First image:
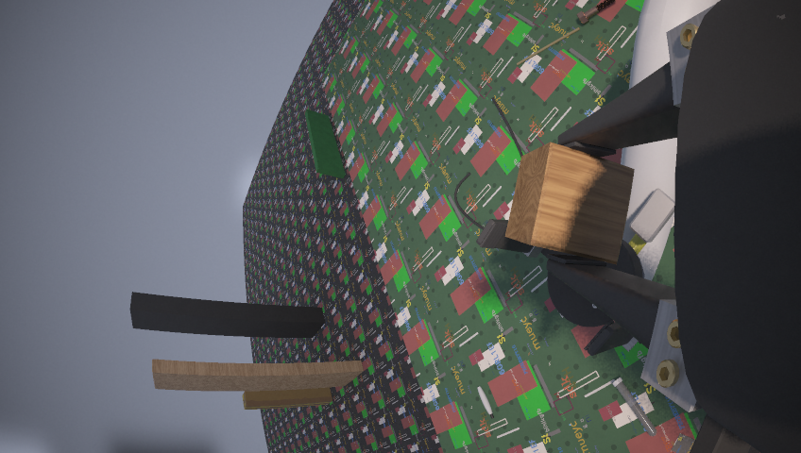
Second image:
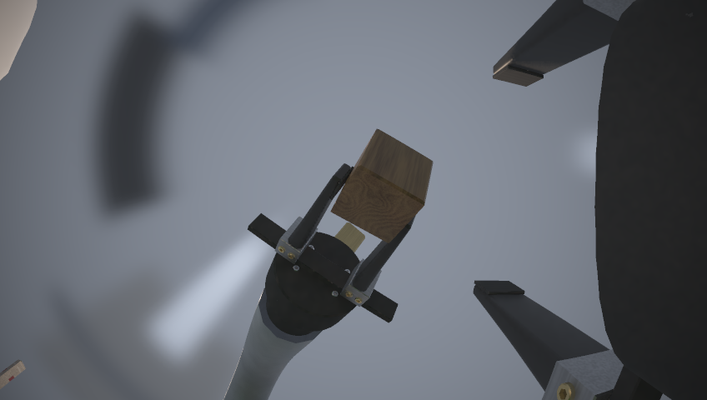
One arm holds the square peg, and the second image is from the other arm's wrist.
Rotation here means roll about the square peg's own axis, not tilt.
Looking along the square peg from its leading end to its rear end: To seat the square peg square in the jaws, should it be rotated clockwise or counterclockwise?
clockwise
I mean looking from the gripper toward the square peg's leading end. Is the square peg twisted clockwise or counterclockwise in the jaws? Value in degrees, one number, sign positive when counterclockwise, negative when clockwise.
-7
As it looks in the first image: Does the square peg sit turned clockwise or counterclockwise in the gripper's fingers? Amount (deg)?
clockwise, 7°
